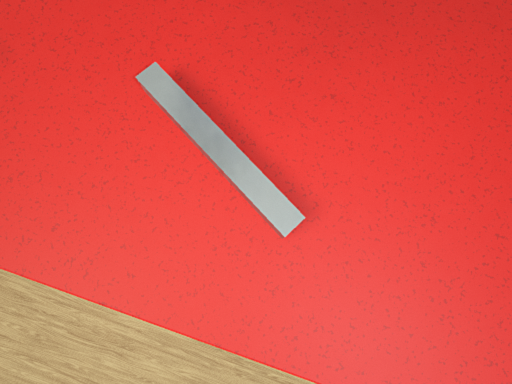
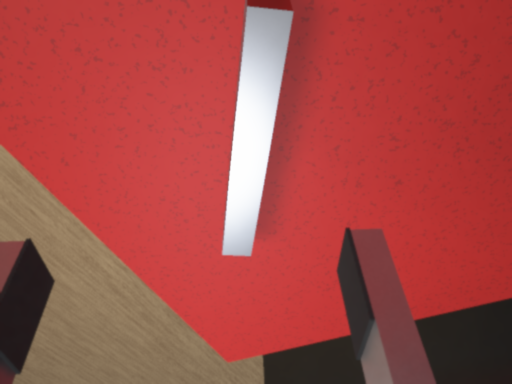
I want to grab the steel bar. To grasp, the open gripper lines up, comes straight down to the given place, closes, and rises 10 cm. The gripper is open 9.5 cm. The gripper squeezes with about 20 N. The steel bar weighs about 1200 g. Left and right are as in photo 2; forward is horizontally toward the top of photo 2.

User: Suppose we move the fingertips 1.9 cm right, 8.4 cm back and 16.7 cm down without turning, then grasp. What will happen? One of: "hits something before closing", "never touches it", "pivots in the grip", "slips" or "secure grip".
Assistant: secure grip
